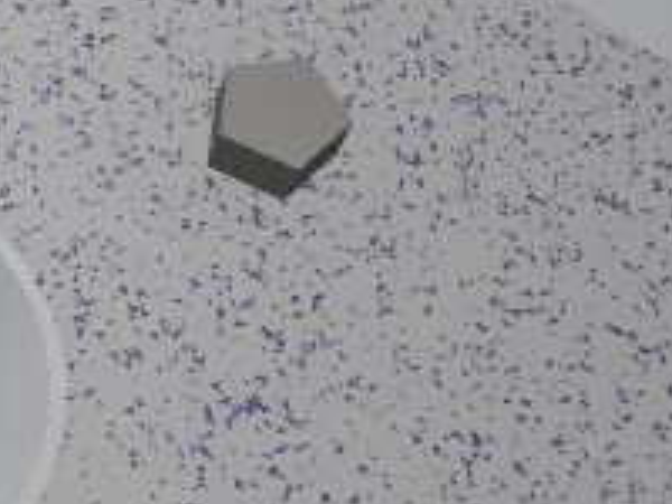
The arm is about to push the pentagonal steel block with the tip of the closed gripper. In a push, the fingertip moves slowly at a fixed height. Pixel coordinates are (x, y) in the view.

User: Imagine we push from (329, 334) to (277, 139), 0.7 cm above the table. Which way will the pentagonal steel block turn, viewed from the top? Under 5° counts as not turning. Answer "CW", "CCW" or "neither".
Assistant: neither
